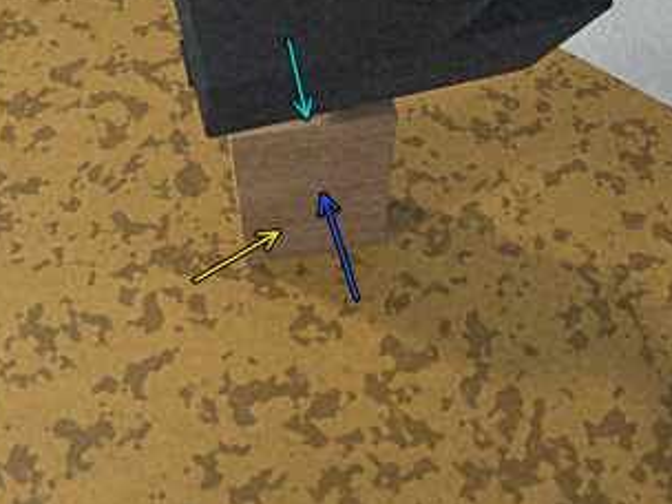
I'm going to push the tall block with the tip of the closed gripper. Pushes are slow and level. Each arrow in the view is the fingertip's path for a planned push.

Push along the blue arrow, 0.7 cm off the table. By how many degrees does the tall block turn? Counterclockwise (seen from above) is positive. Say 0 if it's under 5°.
29
